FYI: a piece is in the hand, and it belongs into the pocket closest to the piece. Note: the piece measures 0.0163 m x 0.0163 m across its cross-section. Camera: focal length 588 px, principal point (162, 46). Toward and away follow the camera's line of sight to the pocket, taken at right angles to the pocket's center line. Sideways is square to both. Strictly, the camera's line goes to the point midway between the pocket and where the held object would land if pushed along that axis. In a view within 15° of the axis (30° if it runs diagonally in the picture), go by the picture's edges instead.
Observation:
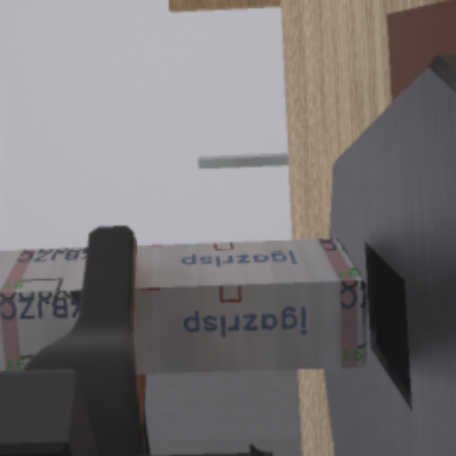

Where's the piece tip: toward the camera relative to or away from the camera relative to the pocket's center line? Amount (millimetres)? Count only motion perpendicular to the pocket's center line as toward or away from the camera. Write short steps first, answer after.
Leading end at (354, 298), pocket at (386, 317)
Gap along the axis ≈ 2.8 mm
Pushed straight in, it lands at (369, 298)
Its miss has a component of 13.6 px away from the camera
Scale that way ≈ 1.58 px/mm
Offset = 13.6 / 1.58 = 8.6 mm
Answer: away, 8.6 mm
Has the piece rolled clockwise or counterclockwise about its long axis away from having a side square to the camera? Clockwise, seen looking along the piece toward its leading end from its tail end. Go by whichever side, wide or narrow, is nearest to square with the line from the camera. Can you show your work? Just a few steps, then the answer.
Across its leading end, its midline runs from (353, 262) to (354, 334)
Square to the camera, that would run from (348, 258) to (360, 341)
So it's rolled about 31° clockwise
Answer: clockwise
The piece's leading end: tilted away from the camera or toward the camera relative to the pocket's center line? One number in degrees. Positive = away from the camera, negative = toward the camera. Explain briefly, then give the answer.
Leading end at (354, 298)
50 mm back along its center line: (90, 307)
If it were straight, that would be at (90, 307)
The difference has a component of 0.0 px toward the camera
At about 0.83 px/mm, that's 0.0 / 0.83 = 0.0 mm
Its tail end leans asin(0.0 / 50) = 0° that way
Answer: 0
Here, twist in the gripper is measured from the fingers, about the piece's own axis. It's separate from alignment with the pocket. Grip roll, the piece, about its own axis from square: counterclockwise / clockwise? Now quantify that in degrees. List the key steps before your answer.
Across its leading end, its midline runs from (353, 262) to (354, 334)
Square in the fingers, that would run from (359, 275) to (349, 320)
So it's rolled about 27° counterclockwise
Answer: counterclockwise, 27 deg
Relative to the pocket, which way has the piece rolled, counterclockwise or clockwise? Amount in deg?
clockwise, 8 deg
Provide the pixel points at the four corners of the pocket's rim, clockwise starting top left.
(366, 246), (403, 283), (410, 403), (371, 346)
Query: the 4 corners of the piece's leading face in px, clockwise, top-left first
(343, 244), (366, 282), (366, 359), (344, 312)
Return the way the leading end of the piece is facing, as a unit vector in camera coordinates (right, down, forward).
[1.00, -0.05, -0.03]
